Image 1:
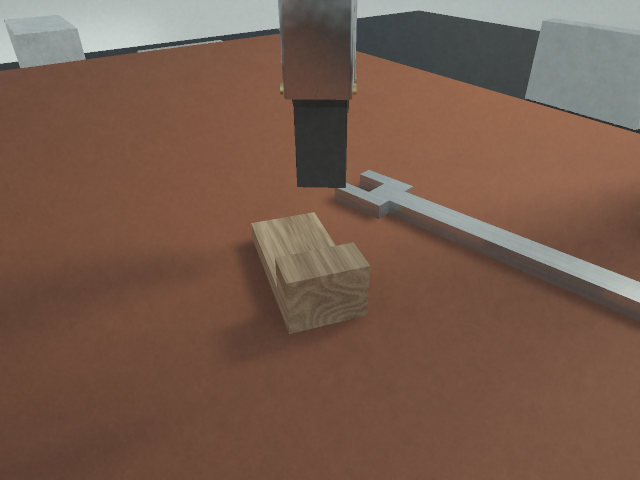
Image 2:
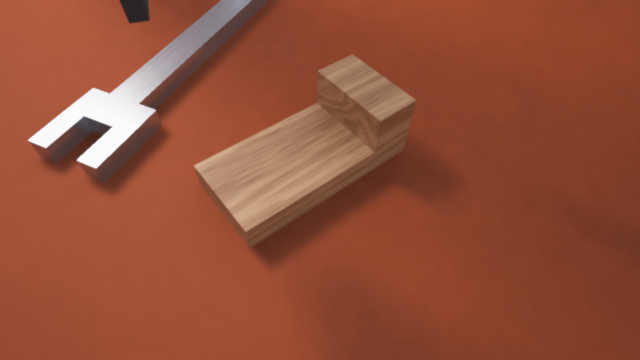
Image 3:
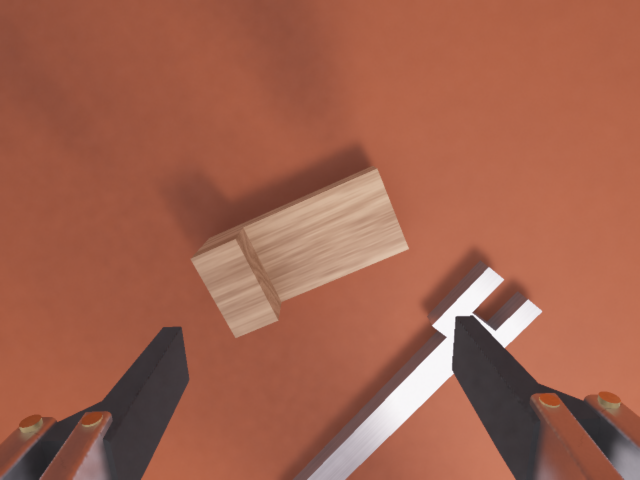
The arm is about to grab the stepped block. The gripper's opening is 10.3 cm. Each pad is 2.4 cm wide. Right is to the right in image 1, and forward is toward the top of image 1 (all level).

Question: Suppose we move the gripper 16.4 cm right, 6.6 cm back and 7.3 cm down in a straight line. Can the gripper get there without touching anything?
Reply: Yes.
